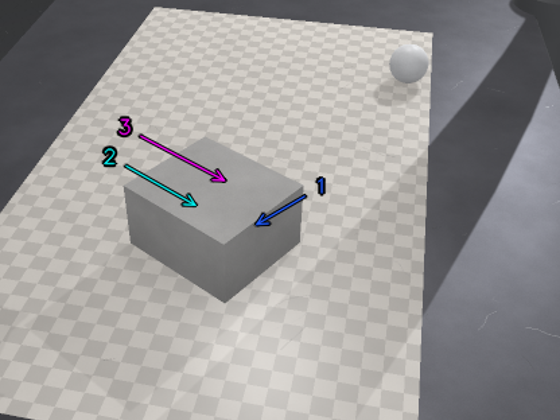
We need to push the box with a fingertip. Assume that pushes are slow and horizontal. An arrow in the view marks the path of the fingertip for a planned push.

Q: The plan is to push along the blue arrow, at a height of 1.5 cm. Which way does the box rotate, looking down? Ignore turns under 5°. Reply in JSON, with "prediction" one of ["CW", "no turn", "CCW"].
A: {"prediction": "CW"}
